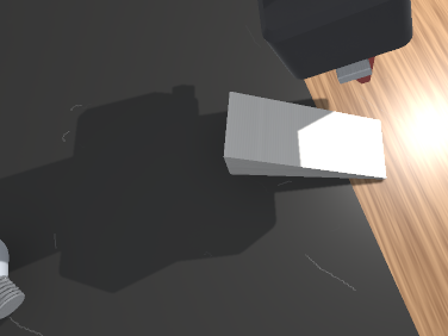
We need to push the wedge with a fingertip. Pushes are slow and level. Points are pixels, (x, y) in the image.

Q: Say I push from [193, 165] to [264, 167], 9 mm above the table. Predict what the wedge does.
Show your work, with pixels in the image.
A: In the image, it goes mostly right.
The center of mass is at [286, 139].
The push's line passes below the center of mass.
Pushing right, below the center of mass, turns it counterclockwise.
Answer: It slides, and turns counterclockwise by about 15° (seen from above).
